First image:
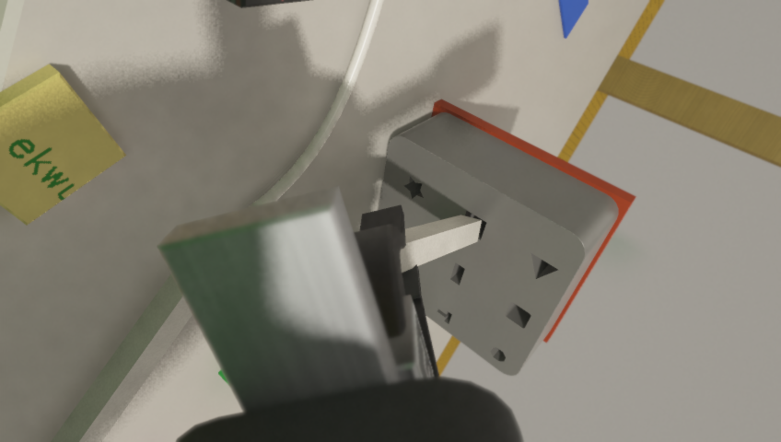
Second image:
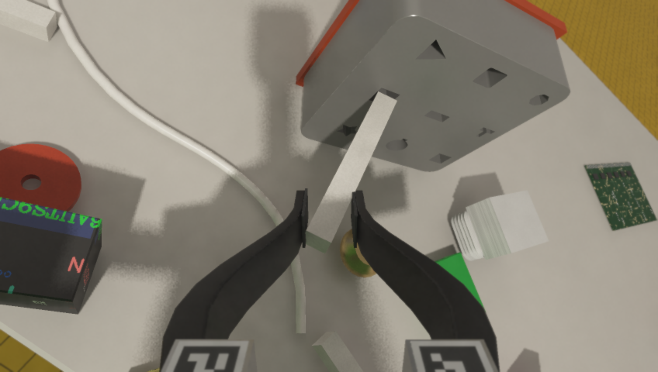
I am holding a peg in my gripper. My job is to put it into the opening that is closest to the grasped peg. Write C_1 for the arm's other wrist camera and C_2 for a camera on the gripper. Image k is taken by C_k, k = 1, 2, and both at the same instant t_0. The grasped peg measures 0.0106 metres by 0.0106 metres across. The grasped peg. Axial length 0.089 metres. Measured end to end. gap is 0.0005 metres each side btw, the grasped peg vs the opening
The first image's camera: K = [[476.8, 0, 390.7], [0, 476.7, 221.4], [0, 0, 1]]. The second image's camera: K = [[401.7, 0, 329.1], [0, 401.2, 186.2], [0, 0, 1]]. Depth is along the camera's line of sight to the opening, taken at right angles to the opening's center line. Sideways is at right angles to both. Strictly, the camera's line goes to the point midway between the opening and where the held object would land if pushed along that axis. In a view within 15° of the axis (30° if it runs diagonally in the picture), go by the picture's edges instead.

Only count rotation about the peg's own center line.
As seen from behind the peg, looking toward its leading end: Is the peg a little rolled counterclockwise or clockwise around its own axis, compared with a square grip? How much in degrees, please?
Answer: Clockwise, 15°
